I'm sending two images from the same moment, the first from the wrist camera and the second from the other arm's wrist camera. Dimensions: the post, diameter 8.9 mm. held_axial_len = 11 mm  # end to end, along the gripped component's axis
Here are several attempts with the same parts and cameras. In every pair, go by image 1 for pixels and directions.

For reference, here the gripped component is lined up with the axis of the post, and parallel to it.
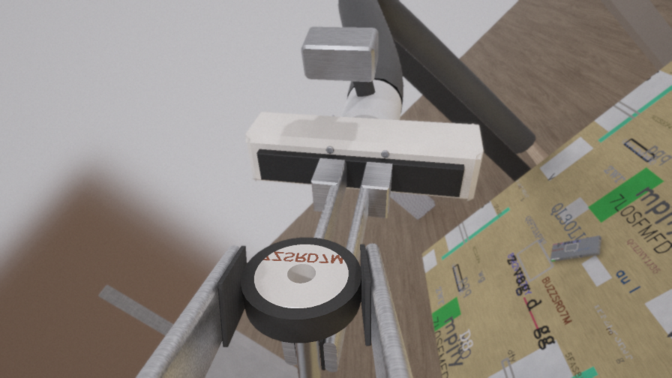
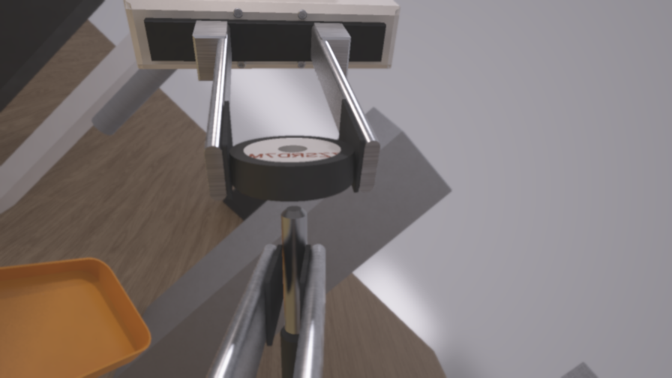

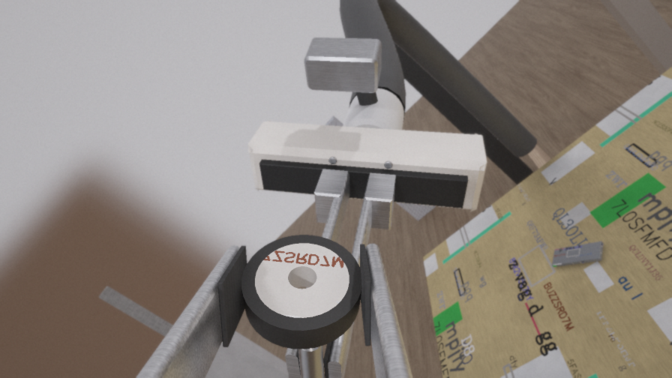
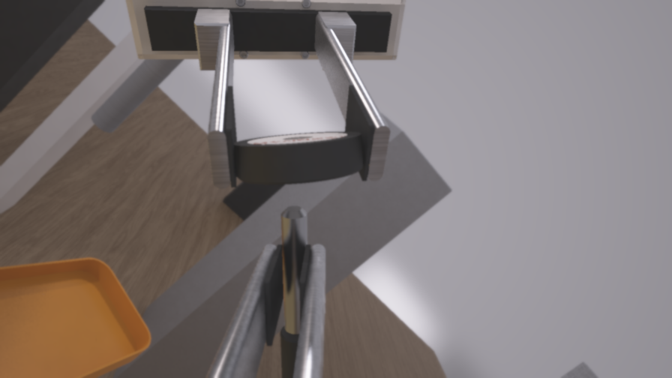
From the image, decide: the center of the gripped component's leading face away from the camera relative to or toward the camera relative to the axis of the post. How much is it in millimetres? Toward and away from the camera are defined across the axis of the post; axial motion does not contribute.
away, 5 mm
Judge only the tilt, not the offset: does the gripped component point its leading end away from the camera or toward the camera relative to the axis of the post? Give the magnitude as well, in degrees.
away, 8.8 degrees
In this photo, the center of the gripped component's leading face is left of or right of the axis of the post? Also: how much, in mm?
left, 1 mm
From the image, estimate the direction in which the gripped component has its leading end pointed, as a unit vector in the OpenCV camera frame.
[-0.03, 0.78, 0.62]
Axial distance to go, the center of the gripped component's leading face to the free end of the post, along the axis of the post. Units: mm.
14 mm

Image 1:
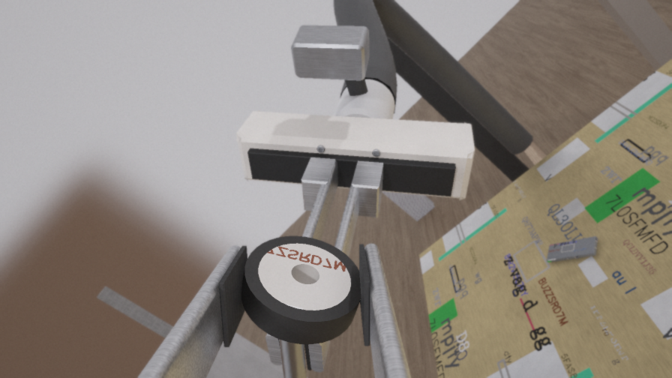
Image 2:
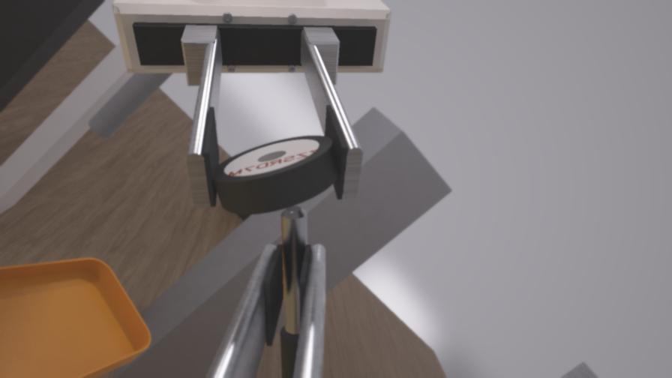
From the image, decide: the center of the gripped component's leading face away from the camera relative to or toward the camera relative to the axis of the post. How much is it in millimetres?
away, 1 mm
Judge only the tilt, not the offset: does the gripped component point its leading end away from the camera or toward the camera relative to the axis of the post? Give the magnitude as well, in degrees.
away, 3.1 degrees
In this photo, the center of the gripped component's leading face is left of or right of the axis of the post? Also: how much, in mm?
right, 4 mm
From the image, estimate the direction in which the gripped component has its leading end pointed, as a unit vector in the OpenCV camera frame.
[-0.23, 0.84, 0.50]
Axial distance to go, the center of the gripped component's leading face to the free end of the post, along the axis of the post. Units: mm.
8 mm

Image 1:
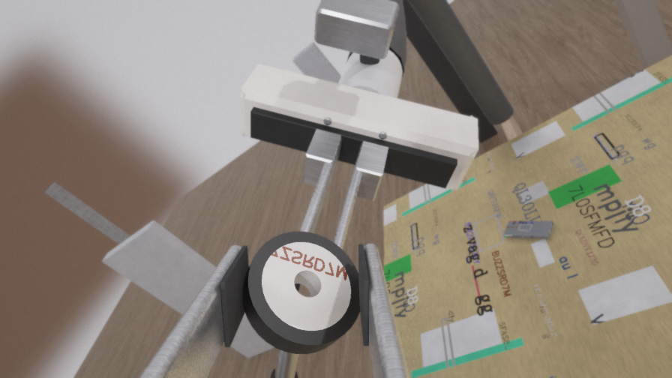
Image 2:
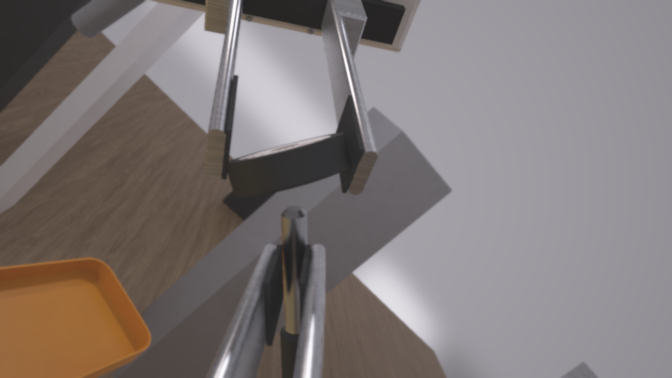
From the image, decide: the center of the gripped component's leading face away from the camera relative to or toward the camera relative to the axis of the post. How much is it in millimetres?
0 mm
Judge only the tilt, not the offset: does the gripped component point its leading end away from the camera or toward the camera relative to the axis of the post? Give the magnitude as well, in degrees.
away, 11.2 degrees
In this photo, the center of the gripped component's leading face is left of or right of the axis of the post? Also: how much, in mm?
0 mm
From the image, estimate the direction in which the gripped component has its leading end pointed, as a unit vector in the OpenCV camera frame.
[-0.36, 0.57, 0.74]
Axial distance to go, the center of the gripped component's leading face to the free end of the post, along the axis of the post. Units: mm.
10 mm

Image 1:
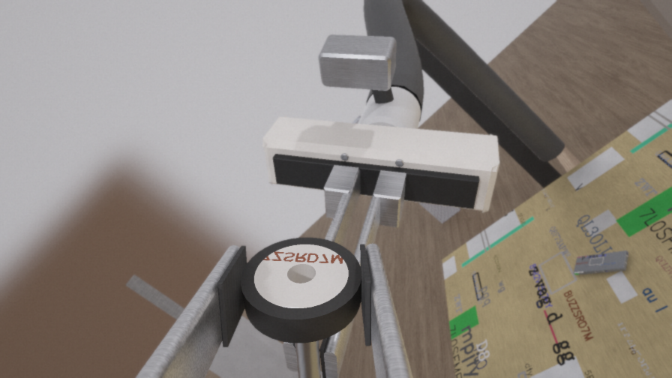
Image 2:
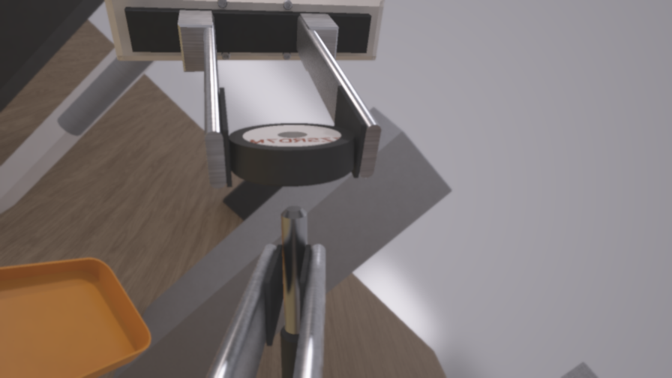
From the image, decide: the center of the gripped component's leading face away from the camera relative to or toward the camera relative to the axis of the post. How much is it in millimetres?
0 mm
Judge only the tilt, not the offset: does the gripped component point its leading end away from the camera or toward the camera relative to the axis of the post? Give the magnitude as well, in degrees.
0.0 degrees
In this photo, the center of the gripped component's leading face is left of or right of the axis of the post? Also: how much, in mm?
0 mm
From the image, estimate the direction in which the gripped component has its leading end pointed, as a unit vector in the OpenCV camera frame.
[0.02, 0.87, 0.50]
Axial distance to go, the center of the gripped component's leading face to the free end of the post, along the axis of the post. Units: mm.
15 mm

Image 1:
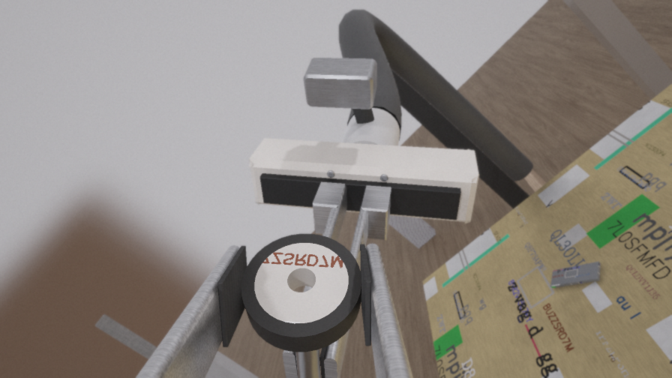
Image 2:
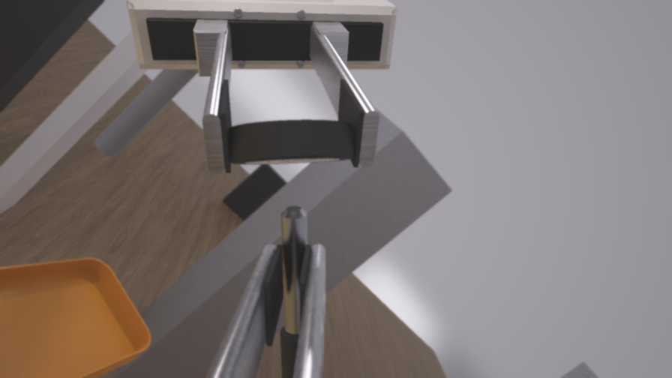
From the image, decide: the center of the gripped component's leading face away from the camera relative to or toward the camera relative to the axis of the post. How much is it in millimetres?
0 mm
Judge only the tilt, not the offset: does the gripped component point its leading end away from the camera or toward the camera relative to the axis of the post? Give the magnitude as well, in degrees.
away, 18.1 degrees
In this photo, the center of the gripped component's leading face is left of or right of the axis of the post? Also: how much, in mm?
0 mm
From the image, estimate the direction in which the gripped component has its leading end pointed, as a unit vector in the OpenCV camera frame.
[0.03, 0.72, 0.70]
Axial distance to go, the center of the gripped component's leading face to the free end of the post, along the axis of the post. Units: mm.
17 mm
